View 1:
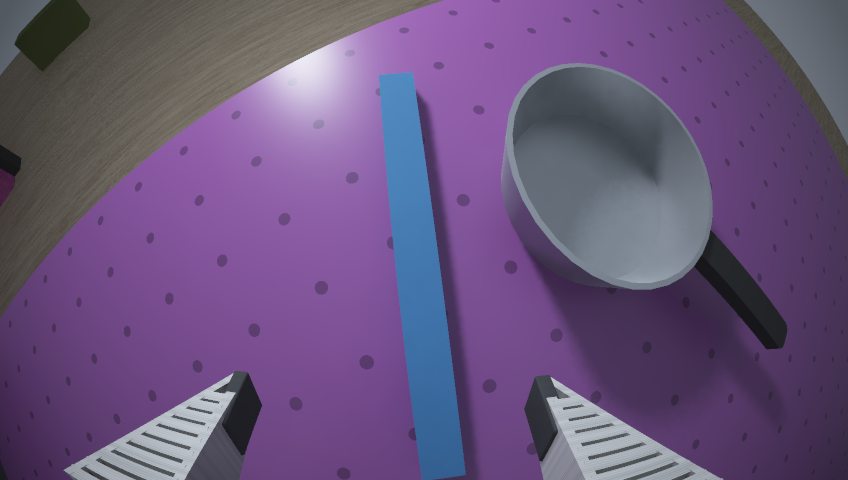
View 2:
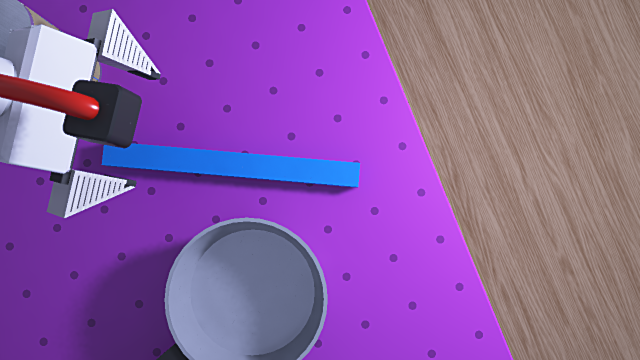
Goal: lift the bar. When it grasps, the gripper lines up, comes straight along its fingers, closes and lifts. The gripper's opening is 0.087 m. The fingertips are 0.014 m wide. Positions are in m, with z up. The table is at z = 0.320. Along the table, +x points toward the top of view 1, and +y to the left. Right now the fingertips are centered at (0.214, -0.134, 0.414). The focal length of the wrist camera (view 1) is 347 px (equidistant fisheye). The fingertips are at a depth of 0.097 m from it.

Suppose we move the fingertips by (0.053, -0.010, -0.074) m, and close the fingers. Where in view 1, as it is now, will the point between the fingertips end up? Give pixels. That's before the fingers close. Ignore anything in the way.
(417, 270)

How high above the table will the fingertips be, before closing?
0.020 m

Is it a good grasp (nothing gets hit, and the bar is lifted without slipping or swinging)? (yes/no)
no
